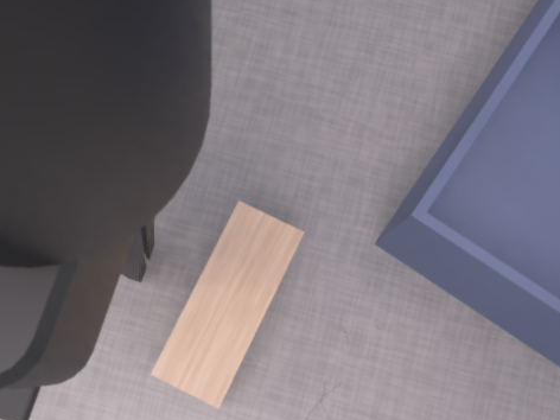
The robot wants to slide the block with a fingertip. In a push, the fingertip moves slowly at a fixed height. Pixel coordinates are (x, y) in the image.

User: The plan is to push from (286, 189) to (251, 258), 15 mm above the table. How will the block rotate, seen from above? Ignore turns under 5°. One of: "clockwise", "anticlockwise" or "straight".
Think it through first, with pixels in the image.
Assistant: In the image, it goes mostly down.
The center of mass is at (227, 306).
The push's line passes through the center of mass.
Pushing down, through the center of mass, slides it with almost no turn.
Answer: straight
